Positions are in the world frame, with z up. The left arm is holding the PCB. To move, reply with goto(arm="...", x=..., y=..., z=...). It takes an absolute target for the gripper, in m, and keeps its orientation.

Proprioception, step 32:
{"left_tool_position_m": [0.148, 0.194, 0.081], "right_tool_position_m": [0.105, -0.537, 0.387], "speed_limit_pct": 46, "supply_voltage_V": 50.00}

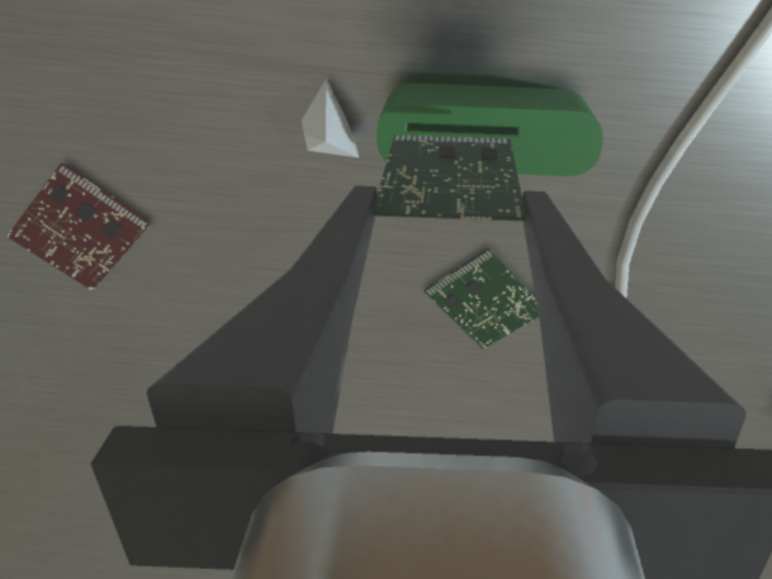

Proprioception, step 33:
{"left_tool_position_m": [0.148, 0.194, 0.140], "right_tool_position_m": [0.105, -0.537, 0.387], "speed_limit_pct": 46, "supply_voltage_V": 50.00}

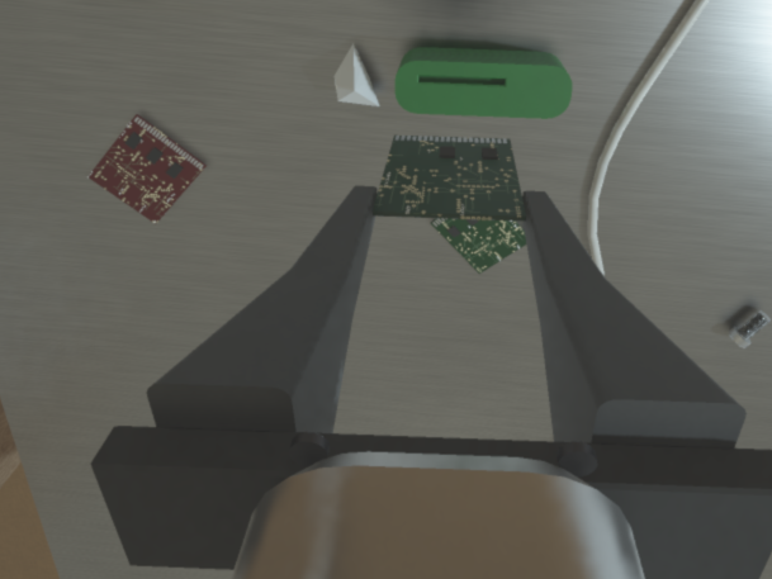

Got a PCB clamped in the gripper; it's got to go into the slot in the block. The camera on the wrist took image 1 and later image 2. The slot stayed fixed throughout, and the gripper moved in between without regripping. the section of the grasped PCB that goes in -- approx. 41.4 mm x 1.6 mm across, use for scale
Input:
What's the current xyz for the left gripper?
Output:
[0.148, 0.194, 0.140]
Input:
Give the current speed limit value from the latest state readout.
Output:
46%
